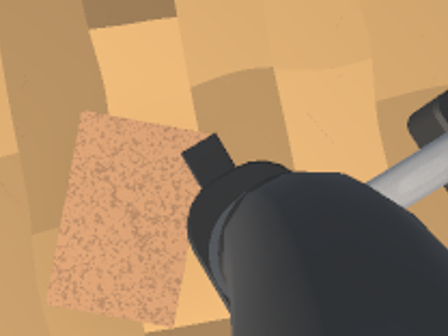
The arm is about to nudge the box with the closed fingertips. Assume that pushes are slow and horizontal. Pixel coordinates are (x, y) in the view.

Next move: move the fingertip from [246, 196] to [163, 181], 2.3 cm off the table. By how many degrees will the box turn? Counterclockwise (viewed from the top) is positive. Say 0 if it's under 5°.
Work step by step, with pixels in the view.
In the view, it goes mostly left.
The center of mass is at [133, 222].
The push's line passes above the center of mass.
Pushing left, above the center of mass, turns it counterclockwise.
Answer: 32
